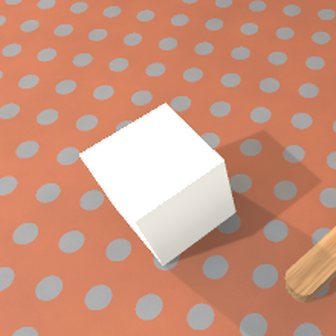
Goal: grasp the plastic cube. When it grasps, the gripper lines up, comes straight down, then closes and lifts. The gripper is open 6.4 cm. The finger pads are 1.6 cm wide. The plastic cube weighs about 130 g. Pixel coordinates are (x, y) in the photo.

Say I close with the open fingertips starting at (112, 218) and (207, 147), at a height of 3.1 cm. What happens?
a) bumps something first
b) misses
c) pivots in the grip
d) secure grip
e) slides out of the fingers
d
